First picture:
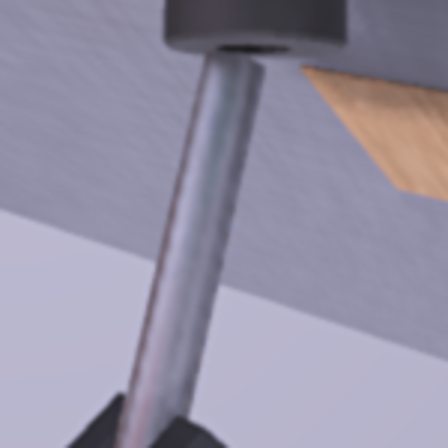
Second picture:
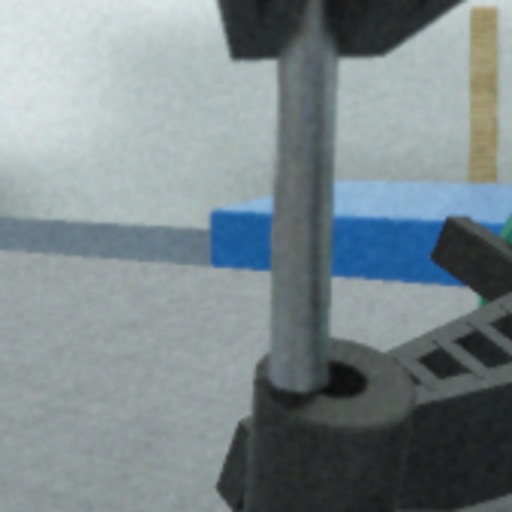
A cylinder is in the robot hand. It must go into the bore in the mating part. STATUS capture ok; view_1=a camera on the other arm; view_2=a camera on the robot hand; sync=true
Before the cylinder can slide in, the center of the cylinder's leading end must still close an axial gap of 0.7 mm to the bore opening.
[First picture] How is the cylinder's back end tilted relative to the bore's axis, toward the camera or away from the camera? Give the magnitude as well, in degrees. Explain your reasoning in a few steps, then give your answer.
If it were straight, the cylinder would be seen about 84° from end-on
It's seen about 77° from end-on
Its back end leans 84 - 77 = 7° toward the camera, so its tip points away from the camera
Answer: toward, 7 degrees
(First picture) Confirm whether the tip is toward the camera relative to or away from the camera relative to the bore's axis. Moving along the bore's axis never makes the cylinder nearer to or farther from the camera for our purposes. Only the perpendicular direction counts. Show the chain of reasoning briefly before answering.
The first picture: tip at (235, 62), bore at (253, 48)
The second picture: tip at (298, 379), bore at (334, 379)
Let g be the gap along the axis, d the offset away from the first picture's camera, and s the offset to the right in the first picture
s ≈ -1.4 mm
In the first picture it looks 1.2 mm out along the axis: 0.99 g + 0.12 d = 1.2
In the second picture it looks -3.2 mm across the axis (right is positive): -0.6 d + 0.8 s = -3.2
Solving: g = 0.8 mm, d = 3.5 mm
Answer: away
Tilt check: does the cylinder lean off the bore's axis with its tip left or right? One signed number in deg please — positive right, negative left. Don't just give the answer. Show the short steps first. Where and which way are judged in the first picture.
Tip at (235, 62)
30 mm back along its center line: (155, 415)
If it were straight, that would be at (225, 421)
The difference has a component of 68.4 px left
At about 12.4 px/mm, that's 68.4 / 12.4 = 5.5 mm
Its back end leans asin(5.5 / 30) = 11° that way, so its tip points right
Answer: +11
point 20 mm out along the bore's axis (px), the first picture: (246, 295)
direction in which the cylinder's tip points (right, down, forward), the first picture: [0.25, -0.95, 0.17]
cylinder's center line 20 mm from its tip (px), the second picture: (304, 166)
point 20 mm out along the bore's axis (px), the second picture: (357, 185)
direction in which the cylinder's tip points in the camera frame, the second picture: [0.02, 0.97, 0.24]
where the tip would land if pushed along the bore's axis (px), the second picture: (297, 385)
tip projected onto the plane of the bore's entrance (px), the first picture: (235, 53)
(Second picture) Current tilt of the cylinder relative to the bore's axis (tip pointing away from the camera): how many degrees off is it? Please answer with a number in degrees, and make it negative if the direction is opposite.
-12
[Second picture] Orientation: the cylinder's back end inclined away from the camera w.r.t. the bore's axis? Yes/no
yes
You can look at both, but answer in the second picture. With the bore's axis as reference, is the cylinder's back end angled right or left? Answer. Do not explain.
left
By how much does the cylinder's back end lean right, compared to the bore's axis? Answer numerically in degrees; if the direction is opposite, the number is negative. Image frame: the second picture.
-4
